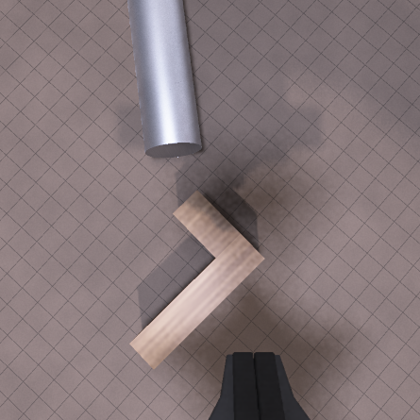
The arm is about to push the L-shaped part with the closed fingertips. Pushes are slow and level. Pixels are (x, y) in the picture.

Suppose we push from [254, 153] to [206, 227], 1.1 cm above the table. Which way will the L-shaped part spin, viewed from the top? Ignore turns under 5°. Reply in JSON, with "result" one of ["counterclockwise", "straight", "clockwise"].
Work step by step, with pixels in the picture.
In the picture, it goes mostly down.
The center of mass is at [202, 275].
The push's line passes left of the center of mass.
Pushing down, left of the center of mass, turns it counterclockwise.
Answer: {"result": "counterclockwise"}
